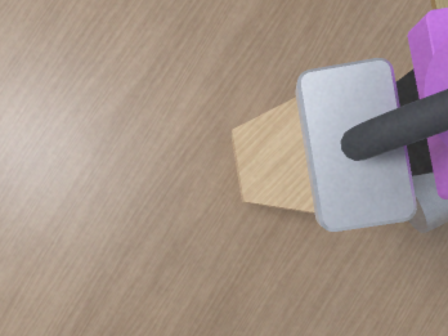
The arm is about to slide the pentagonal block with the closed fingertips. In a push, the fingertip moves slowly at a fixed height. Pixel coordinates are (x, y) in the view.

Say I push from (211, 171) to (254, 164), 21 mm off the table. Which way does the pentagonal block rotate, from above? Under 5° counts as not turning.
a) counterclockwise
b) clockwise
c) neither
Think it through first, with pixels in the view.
In the view, it goes mostly right.
The center of mass is at (284, 159).
The push's line passes through the center of mass.
Pushing right, through the center of mass, slides it with almost no turn.
Answer: c
